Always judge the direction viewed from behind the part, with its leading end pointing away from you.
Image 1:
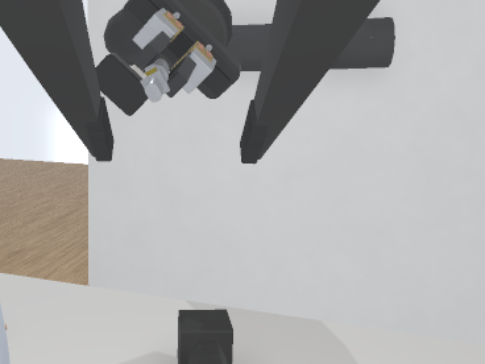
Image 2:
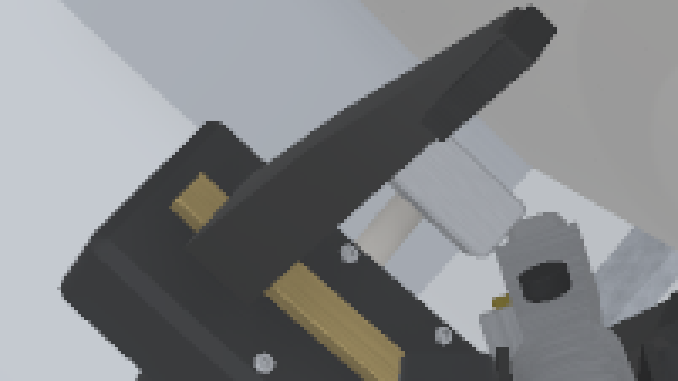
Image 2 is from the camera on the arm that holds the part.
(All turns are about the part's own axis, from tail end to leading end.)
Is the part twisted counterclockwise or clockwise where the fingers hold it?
counterclockwise

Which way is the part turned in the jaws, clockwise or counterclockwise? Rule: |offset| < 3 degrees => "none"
counterclockwise
